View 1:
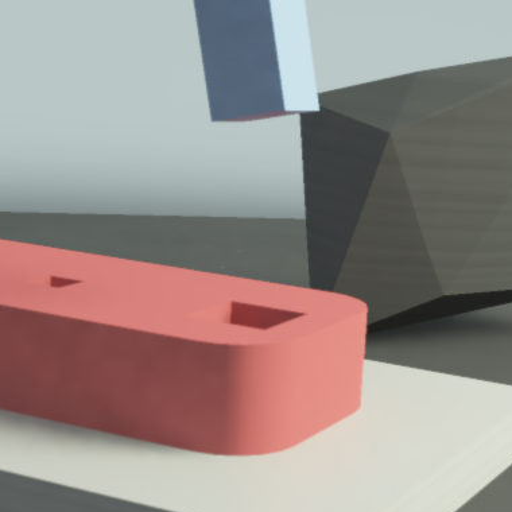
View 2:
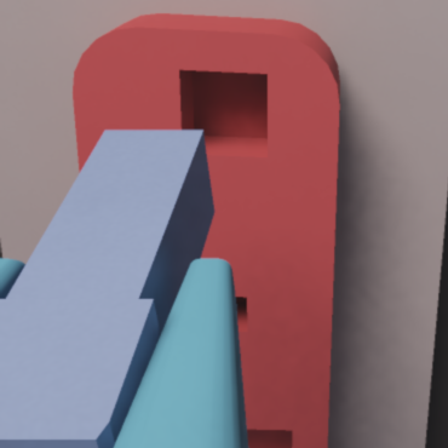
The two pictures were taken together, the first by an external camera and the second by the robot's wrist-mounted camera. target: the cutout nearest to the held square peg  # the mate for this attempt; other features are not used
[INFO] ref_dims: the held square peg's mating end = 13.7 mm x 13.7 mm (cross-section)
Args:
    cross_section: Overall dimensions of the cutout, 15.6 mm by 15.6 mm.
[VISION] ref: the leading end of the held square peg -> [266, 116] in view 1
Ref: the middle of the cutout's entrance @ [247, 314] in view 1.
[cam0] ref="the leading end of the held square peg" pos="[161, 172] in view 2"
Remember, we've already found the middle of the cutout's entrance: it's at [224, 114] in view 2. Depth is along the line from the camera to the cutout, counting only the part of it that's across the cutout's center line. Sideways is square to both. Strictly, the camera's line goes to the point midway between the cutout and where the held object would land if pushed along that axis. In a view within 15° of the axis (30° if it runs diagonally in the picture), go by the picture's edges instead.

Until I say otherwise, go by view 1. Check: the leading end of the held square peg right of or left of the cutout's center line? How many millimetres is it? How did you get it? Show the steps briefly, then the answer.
Tip at [266, 116], cutout at [247, 314]
Gap along the axis ≈ 33.4 mm
Pushed straight in, it lands at [258, 310]
Its miss has a component of 10.6 px right
Scale that way ≈ 5.78 px/mm
Offset = 10.6 / 5.78 = 1.8 mm
Answer: right, 1.8 mm
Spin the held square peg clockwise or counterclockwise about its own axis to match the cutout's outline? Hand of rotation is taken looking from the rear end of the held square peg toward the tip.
clockwise
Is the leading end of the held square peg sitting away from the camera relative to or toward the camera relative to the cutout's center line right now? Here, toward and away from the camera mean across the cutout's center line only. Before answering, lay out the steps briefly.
View 1: tip at [266, 116], cutout at [247, 314]
View 2: tip at [161, 172], cutout at [224, 114]
Let g be the gap along the axis, d the offset away from view 1's camera, and s the offset to the right in view 1
s ≈ 1.8 mm
In view 1 it looks 33.4 mm out along the axis: 0.97 g + 0.23 d = 33.4
In view 2 it looks 11.6 mm out along the axis: 0.28 g + 0.81 d - 0.51 s = 11.6
Solving: g = 33.5 mm, d = 3.9 mm
Answer: away
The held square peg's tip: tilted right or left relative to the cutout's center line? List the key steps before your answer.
Tip at [266, 116]
10 mm back along its center line: [257, 55]
If it were straight, that would be at [268, 54]
The difference has a component of 11.1 px left
At about 6.04 px/mm, that's 11.1 / 6.04 = 1.8 mm
Its rear end leans asin(1.8 / 10) = 10° that way, so its tip points right
Answer: right
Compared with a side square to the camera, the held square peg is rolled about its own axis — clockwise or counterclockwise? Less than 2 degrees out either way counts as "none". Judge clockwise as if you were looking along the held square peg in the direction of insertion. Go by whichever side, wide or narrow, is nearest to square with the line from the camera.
clockwise
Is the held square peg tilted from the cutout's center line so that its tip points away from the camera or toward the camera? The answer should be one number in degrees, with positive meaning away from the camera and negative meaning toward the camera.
-8
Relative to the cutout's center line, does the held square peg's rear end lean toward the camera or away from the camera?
away
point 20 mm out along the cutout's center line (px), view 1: [251, 198]
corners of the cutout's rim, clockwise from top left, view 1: [184, 315], [231, 300], [308, 313], [264, 330]
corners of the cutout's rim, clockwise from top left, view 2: [179, 69], [267, 73], [267, 157], [182, 154]
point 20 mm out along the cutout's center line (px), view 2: [206, 145]
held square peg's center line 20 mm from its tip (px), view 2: [125, 255]
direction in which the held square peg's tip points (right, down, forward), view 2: [0.00, -0.57, 0.82]
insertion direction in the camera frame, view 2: [-0.04, -0.37, 0.93]
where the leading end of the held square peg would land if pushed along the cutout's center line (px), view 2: [200, 115]
